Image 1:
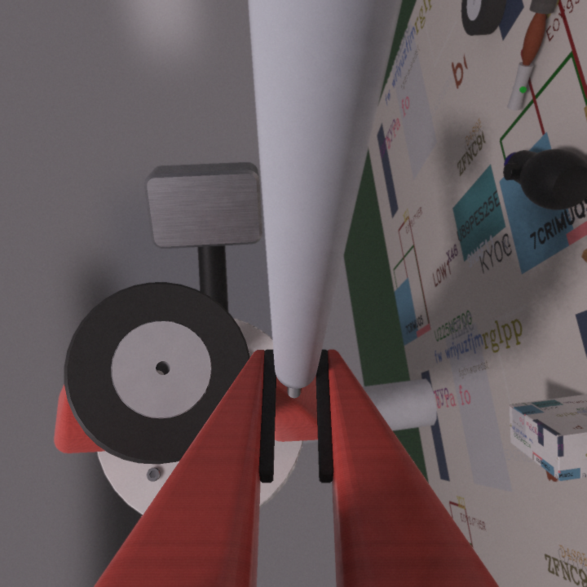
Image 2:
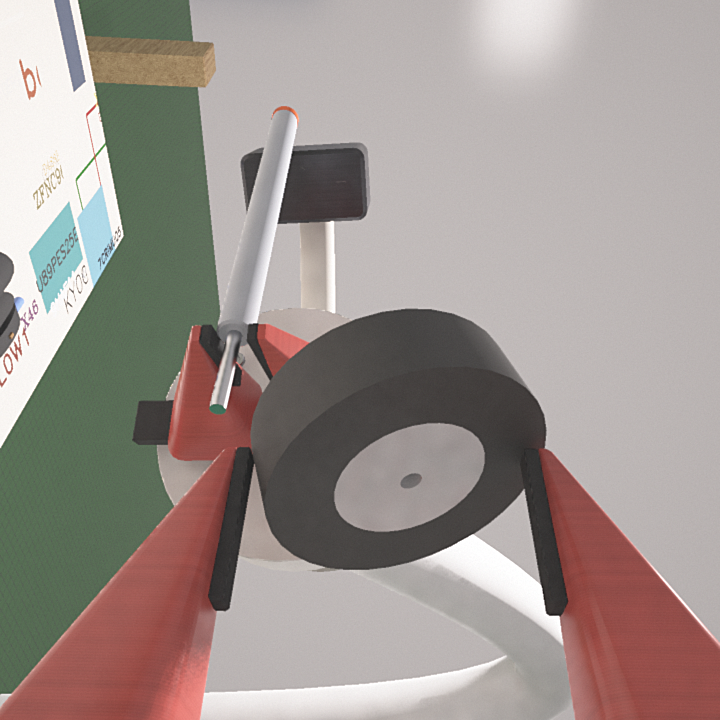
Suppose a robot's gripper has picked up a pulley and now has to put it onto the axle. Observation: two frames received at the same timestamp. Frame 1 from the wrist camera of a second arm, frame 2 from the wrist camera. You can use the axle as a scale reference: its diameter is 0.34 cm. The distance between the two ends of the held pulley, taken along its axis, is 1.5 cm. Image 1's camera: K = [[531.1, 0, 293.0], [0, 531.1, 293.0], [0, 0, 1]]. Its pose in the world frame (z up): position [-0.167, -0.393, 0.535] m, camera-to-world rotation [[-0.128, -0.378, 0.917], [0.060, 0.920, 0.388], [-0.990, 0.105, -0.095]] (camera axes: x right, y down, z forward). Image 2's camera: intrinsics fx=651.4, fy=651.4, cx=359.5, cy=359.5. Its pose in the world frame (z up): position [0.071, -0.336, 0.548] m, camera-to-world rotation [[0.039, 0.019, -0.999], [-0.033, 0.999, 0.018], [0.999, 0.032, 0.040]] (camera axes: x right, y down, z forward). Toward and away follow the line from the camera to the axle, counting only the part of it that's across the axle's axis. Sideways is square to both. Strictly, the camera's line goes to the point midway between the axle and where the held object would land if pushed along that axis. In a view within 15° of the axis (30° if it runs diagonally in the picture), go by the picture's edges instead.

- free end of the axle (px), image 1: [294, 391]
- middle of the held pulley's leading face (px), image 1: [163, 368]
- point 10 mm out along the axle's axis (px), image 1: [293, 399]
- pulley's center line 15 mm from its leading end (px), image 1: [157, 376]
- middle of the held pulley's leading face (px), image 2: [382, 416]
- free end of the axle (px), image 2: [217, 409]
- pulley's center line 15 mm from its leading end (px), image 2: [410, 480]
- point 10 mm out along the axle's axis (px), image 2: [208, 450]
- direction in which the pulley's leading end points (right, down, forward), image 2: [-0.27, -0.62, 0.74]
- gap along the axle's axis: 9.4 mm
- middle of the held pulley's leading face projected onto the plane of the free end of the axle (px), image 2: [383, 377]
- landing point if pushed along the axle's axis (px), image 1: [154, 358]

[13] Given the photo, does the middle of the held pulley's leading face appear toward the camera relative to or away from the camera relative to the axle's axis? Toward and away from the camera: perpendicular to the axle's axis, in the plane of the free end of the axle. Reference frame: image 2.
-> toward

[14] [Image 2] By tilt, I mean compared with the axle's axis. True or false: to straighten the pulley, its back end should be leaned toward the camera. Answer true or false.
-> false

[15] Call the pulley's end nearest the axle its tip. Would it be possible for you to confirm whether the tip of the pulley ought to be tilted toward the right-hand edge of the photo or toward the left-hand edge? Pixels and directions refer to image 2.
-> It ought to be tilted toward the right-hand edge.

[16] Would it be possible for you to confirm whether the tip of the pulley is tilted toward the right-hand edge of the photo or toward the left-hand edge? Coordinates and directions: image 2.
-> It is tilted toward the left-hand edge.
